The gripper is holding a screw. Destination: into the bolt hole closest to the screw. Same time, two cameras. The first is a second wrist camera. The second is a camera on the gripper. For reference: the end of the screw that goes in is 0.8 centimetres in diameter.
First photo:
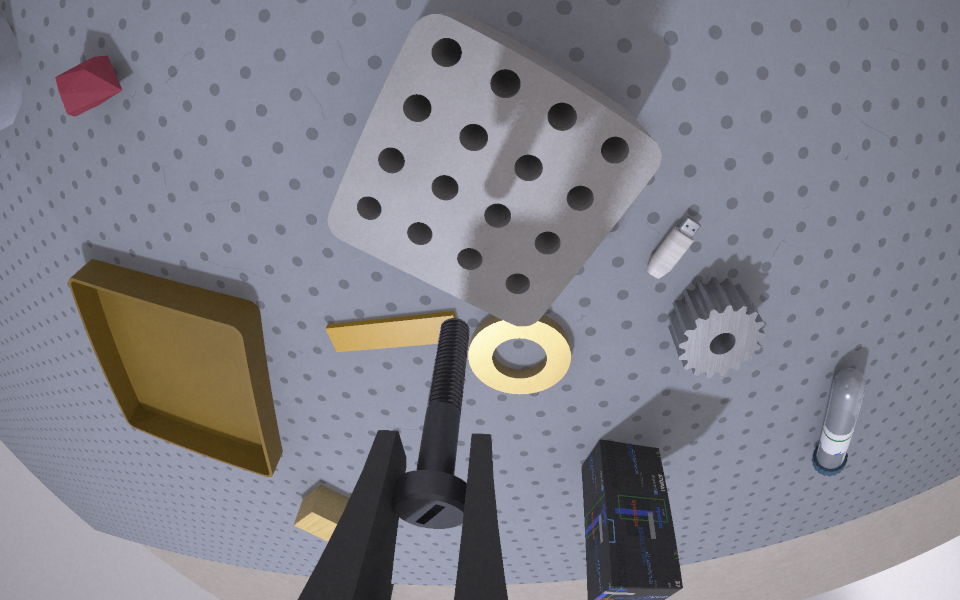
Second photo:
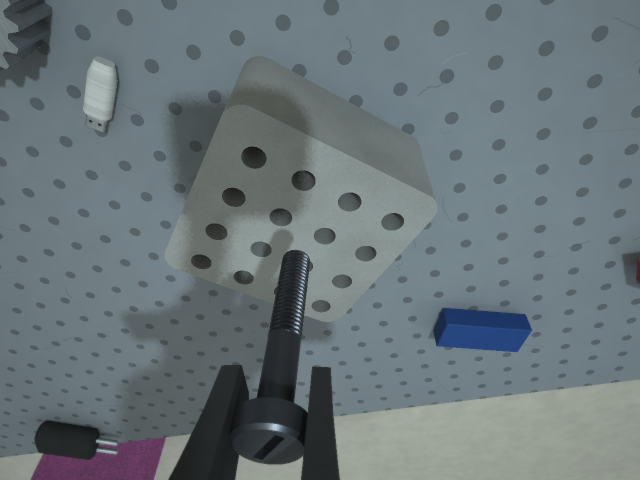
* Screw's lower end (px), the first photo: [455, 328]
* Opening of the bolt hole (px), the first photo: [469, 259]
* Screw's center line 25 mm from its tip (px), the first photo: [444, 401]
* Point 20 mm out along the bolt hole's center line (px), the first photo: [462, 293]
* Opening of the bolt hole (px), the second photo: [303, 180]
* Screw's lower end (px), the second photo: [296, 259]
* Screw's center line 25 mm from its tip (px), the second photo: [286, 328]
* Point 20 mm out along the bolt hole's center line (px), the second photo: [300, 216]
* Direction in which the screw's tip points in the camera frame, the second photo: [0.06, -0.62, 0.78]
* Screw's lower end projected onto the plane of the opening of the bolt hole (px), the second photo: [303, 183]
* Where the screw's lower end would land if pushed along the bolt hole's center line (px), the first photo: [469, 256]
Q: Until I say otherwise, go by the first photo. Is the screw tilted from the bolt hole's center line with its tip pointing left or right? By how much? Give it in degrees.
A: 2.2° left
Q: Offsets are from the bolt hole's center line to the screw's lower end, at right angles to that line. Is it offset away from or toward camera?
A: Toward
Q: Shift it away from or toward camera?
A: Away
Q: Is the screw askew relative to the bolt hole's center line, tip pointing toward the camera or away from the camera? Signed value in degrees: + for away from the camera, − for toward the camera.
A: -2.5
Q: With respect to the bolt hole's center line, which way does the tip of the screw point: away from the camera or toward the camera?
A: Toward
